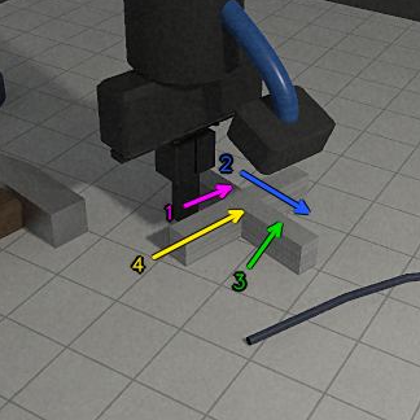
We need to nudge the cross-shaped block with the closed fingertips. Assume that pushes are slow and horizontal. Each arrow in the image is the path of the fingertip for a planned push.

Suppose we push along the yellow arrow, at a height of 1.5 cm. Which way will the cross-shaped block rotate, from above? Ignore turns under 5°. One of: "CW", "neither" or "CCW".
neither
